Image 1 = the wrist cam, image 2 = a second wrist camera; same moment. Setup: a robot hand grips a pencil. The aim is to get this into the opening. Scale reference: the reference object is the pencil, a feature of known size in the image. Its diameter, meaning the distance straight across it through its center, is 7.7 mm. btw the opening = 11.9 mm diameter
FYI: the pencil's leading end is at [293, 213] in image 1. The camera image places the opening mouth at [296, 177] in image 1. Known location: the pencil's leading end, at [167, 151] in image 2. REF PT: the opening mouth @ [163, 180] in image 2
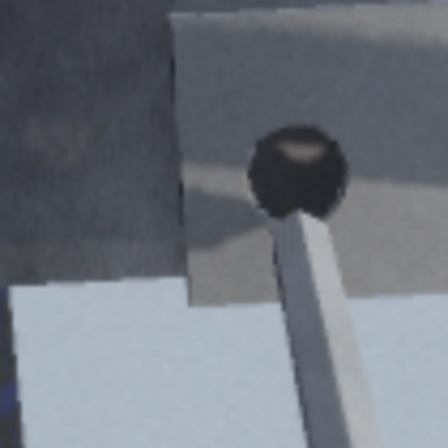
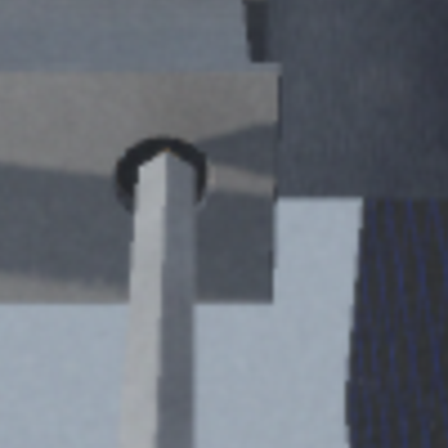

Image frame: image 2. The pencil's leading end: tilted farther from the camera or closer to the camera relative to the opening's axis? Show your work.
Leading end at [167, 151]
50 mm back along its center line: [161, 321]
If it were straight, that would be at [175, 388]
The difference has a component of 63.4 px closer to the camera
At about 8.12 px/mm, that's 63.4 / 8.12 = 7.8 mm
Its back end leans asin(7.8 / 50) = 9° that way, so its leading end points farther from the camera
=> farther
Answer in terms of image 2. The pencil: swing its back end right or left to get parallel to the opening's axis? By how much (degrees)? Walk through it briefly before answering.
Leading end at [167, 151]
50 mm back along its center line: [161, 321]
If it were straight, that would be at [175, 388]
The difference has a component of 11.9 px left
At about 9.75 px/mm, that's 11.9 / 9.75 = 1.2 mm
Its back end leans asin(1.2 / 50) = 1° that way, so its leading end points right
=> 1 degree right
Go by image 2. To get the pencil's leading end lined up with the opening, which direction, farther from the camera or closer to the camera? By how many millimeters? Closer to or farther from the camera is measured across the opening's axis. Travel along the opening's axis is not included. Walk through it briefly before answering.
Leading end at [167, 151], opening at [163, 180]
Gap along the axis ≈ 0.2 mm
Pushed straight in, it lands at [167, 151]
Its miss has a component of 29.1 px closer to the camera
Scale that way ≈ 6.88 px/mm
Offset = 29.1 / 6.88 = 4.2 mm
=> 4.2 mm farther
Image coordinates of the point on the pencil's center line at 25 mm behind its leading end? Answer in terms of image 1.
[309, 285]
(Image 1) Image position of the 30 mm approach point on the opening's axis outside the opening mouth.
[306, 219]
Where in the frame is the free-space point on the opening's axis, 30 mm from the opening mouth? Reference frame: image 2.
[166, 312]
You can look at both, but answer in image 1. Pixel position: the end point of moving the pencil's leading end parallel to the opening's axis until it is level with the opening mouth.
[293, 213]
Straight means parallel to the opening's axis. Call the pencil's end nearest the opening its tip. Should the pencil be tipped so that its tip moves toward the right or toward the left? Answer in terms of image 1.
Its tip should move toward the right.
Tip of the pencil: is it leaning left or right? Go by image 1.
Left.
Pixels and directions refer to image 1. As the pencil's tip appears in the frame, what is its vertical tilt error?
Tip tilted up
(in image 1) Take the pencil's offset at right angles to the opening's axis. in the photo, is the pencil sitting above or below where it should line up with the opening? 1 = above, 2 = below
2
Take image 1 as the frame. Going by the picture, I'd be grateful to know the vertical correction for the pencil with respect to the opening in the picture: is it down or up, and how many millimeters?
Up, 4.3 mm
